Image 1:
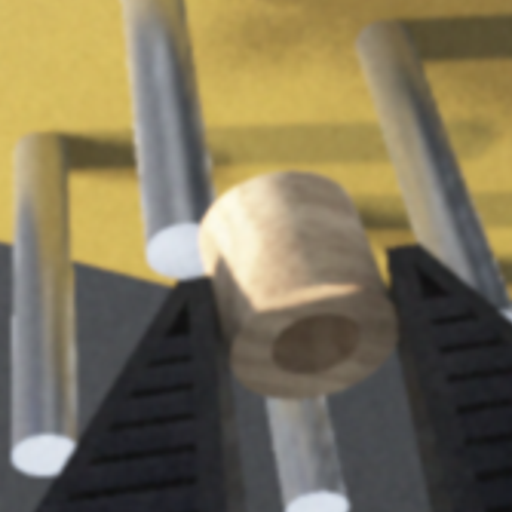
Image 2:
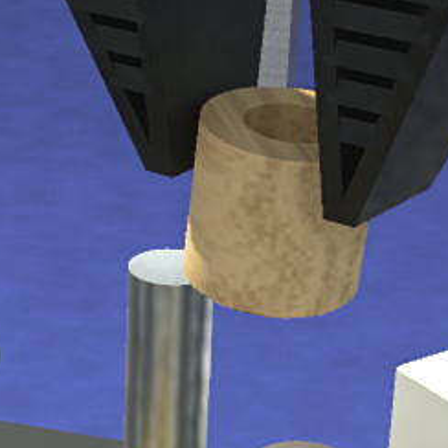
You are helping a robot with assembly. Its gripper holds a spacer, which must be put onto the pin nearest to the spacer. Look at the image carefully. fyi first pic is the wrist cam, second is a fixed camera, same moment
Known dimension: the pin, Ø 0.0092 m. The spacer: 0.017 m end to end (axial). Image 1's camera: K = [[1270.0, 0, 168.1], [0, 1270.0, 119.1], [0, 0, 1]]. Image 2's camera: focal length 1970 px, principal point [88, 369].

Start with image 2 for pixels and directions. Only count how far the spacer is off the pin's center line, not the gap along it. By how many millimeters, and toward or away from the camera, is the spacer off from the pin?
4.3 mm toward the camera.
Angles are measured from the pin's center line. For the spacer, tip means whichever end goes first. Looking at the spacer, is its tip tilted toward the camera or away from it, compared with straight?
away
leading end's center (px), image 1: [276, 228]
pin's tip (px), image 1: [185, 251]
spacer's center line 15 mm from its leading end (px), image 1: [310, 328]
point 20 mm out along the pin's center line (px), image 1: [204, 391]
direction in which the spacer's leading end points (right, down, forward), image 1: [-0.17, -0.64, 0.75]
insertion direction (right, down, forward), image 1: [-0.09, -0.65, 0.75]
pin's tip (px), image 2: [171, 266]
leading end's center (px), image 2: [270, 276]
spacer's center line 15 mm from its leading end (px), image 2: [288, 143]
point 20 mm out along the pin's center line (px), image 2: [178, 86]
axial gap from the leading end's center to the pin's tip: 1.4 mm
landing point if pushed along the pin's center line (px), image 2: [269, 288]
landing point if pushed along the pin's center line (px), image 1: [275, 219]
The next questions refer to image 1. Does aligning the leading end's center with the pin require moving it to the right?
no
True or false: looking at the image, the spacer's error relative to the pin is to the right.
True
